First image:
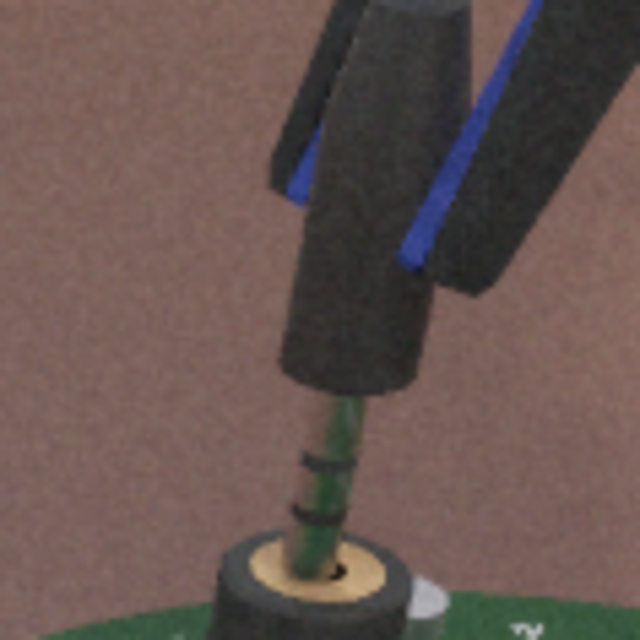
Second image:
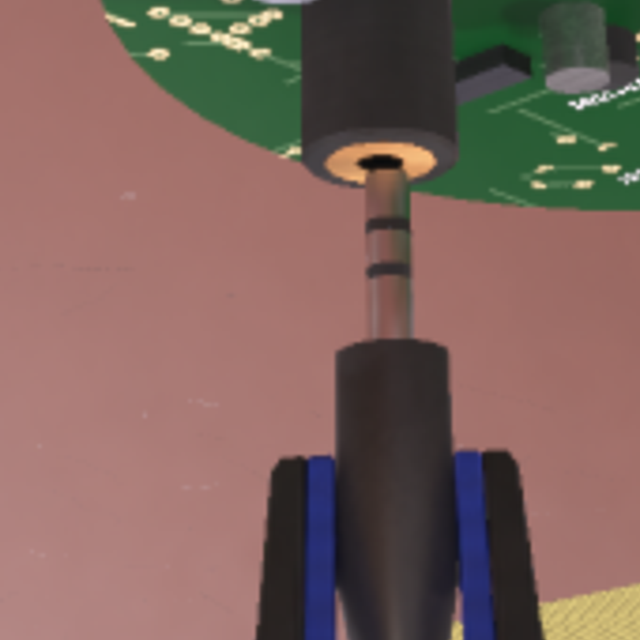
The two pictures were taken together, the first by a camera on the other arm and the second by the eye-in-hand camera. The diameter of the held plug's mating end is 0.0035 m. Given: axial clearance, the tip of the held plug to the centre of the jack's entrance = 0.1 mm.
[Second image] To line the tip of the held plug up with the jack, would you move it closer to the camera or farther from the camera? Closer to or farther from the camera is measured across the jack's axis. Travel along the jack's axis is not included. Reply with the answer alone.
Closer
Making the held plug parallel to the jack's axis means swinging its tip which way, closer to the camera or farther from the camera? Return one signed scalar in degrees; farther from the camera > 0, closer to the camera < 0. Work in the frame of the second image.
0
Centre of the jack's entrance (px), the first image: x=317, y=569
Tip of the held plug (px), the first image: x=306, y=574
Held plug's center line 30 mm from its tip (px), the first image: x=400, y=105
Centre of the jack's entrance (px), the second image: x=380, y=162
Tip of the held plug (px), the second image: x=386, y=170
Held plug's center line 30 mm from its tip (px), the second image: x=398, y=596
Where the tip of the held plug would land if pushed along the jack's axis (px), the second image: x=386, y=168
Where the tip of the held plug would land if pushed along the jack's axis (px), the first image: x=305, y=577
